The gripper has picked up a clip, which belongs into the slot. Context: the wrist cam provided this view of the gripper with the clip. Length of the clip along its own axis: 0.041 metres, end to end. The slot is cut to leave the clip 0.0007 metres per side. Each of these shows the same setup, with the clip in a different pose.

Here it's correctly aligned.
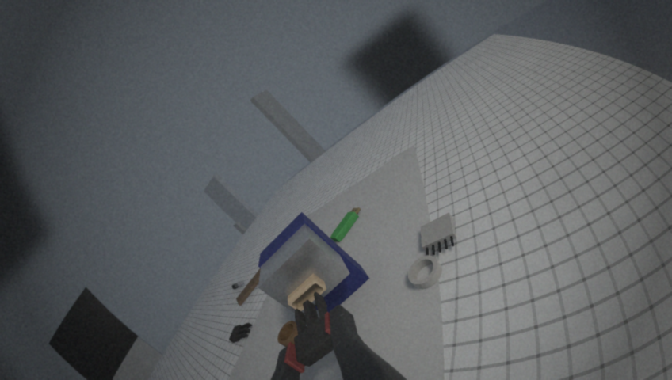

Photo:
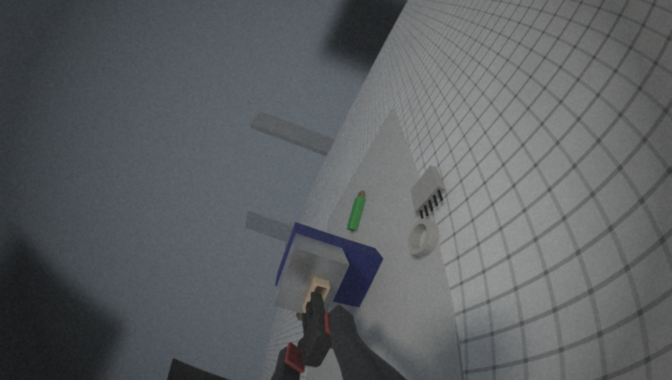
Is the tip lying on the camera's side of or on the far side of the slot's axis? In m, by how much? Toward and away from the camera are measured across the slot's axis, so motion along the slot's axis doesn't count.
camera's side, 0.005 m

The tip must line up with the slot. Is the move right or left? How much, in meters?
right, 0.003 m

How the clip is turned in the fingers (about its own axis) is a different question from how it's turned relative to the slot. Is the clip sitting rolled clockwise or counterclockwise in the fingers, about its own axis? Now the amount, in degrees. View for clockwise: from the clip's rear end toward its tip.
counterclockwise, 25°

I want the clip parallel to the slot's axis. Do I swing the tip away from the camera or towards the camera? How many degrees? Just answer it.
0°
